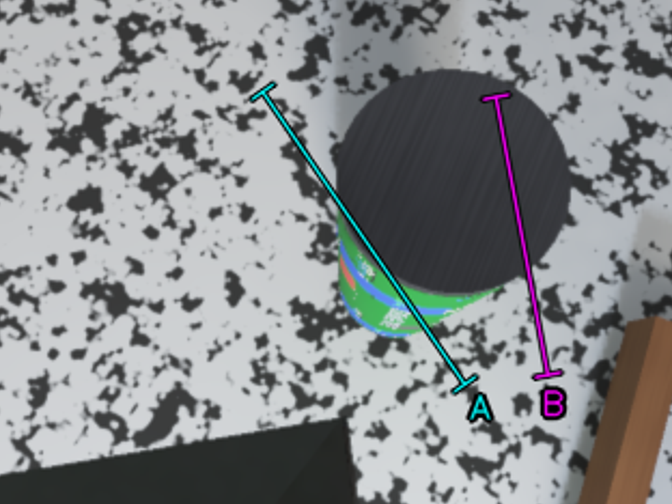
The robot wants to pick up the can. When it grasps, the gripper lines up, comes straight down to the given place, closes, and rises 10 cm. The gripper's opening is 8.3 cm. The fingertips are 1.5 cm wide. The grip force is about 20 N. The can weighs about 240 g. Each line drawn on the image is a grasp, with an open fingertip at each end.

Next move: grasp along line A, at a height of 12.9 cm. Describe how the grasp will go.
It slips out as the fingers close.
